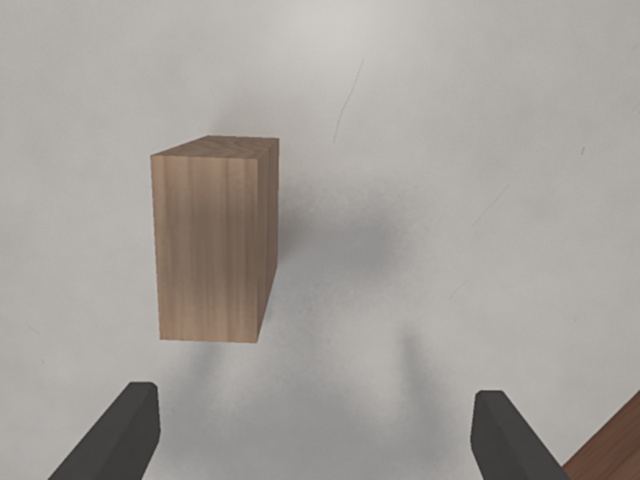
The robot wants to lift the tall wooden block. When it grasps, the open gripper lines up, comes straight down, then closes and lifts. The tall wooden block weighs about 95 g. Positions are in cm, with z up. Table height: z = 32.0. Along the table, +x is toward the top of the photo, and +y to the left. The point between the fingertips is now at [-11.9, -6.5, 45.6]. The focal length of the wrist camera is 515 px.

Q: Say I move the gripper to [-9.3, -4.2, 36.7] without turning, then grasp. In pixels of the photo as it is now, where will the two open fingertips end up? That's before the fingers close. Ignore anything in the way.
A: [164, 209] and [350, 214]

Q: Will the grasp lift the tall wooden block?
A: Yes
